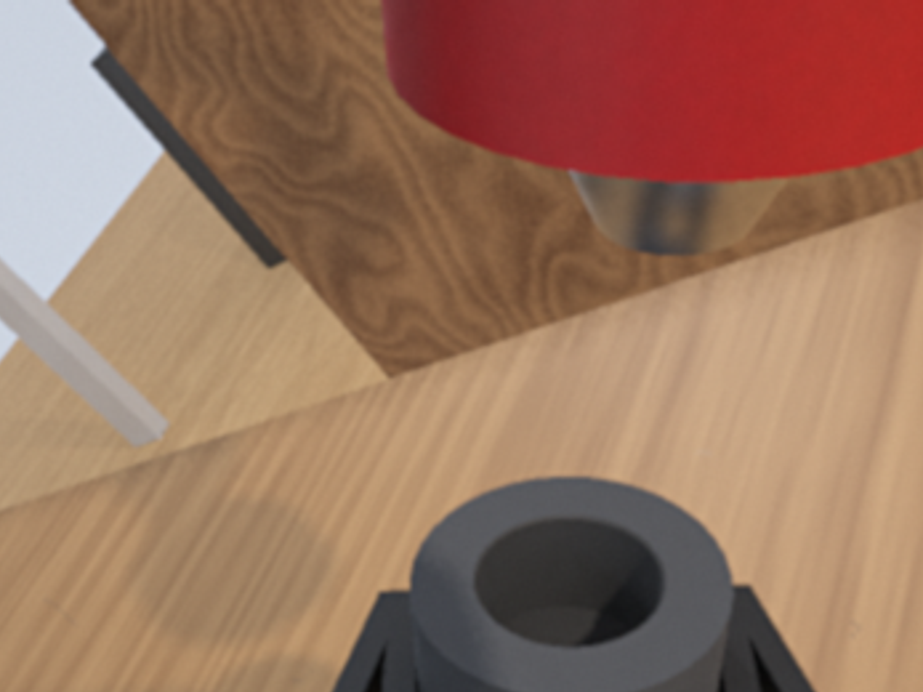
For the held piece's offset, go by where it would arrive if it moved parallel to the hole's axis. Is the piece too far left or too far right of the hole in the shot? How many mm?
Right, 5.4 mm
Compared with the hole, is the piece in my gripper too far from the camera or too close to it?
It's too far from the camera.
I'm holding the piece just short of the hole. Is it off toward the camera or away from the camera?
It's off away from the camera.
